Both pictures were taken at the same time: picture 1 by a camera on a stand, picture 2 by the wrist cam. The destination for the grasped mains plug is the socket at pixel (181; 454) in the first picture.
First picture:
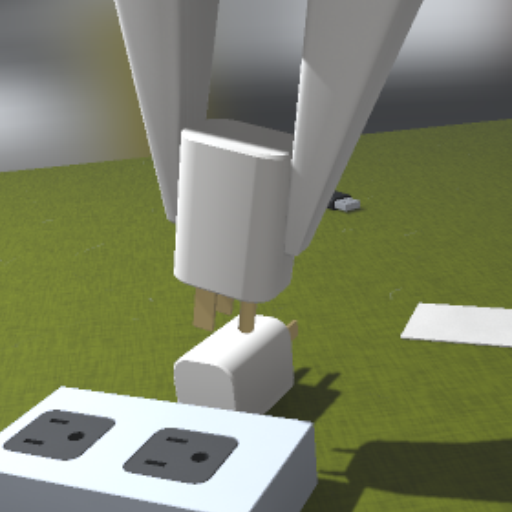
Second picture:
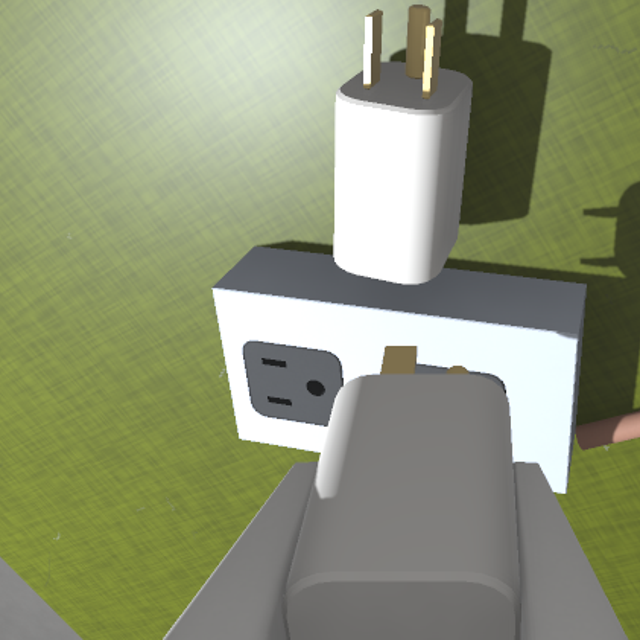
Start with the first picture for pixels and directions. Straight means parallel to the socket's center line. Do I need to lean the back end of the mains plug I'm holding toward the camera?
No.
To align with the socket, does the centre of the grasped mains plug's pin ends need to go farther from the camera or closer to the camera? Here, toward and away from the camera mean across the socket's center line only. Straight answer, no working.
Closer
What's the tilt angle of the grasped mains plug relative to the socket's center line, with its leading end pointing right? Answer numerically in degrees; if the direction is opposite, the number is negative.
-10.6
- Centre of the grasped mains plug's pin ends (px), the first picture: [228, 325]
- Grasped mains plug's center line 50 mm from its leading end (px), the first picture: [244, 160]
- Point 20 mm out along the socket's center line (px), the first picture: [171, 393]
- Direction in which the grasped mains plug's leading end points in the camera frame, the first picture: [-0.13, 0.82, 0.56]
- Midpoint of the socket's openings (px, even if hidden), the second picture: [451, 408]
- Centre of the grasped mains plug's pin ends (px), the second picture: [428, 373]
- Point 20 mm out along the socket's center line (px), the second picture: [429, 466]
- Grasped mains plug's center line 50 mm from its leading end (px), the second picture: [406, 598]
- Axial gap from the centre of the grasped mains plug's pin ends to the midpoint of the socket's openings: 26.8 mm
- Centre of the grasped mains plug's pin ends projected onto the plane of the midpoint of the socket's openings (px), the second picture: [459, 301]
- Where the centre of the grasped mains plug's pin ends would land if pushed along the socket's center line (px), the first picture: [237, 402]
